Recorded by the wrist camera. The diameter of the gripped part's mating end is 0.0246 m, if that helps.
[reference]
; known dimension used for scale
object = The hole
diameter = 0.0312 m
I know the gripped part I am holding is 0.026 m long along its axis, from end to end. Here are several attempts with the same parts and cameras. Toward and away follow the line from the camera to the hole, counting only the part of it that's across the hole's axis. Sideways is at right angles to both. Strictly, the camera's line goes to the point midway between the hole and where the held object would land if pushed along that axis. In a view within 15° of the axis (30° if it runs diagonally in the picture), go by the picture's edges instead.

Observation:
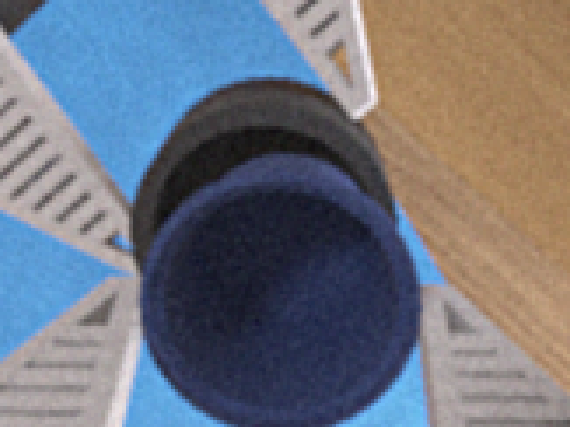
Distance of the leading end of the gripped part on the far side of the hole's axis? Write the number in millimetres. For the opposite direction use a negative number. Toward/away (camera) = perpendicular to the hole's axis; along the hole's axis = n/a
0.1

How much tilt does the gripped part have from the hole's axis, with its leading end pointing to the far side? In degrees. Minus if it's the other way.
0

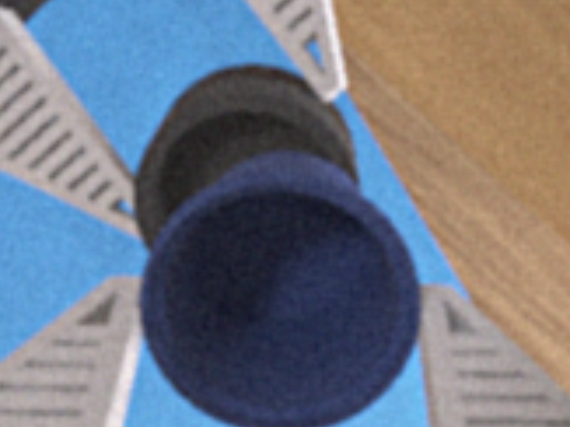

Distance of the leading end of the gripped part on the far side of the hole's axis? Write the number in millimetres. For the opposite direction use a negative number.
-4.4

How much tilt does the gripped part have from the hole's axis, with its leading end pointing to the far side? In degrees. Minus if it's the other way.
2

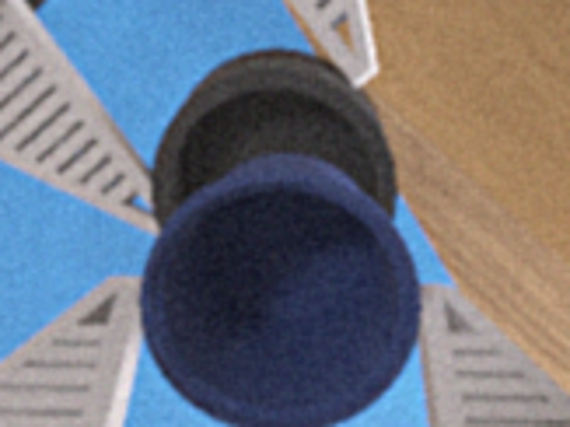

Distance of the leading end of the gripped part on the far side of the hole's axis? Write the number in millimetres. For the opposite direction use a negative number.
2.9

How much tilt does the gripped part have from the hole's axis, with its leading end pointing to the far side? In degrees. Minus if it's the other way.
0

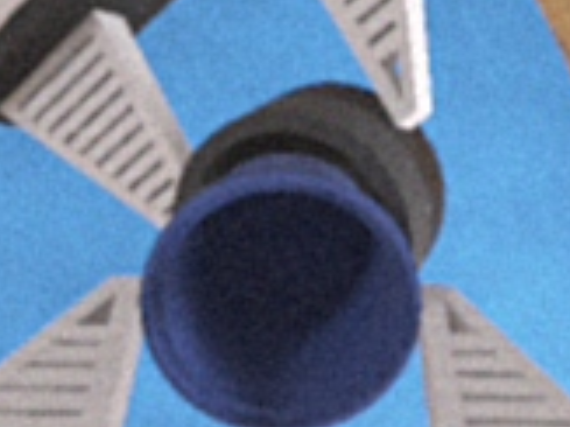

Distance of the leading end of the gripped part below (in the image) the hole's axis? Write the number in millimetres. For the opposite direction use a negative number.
-1.8

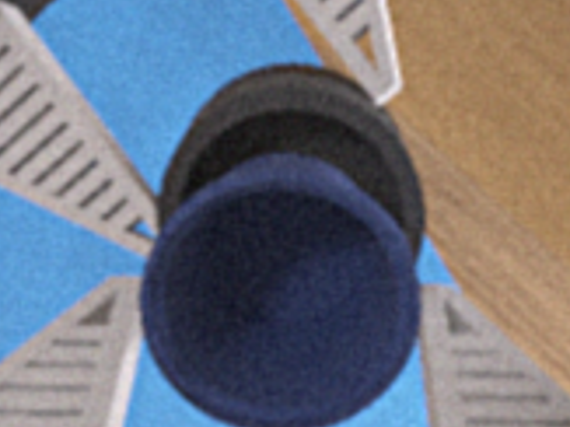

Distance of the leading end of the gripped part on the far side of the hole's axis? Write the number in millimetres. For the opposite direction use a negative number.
2.7

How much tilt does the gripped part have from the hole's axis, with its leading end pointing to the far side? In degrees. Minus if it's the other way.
0

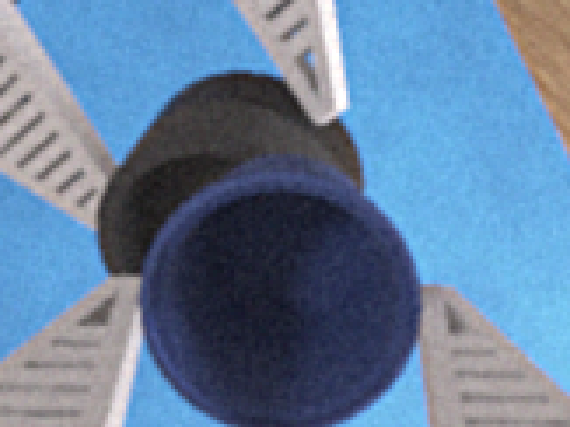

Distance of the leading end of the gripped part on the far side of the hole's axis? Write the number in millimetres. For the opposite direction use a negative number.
-9.6

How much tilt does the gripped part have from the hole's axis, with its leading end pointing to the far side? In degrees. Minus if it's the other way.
16
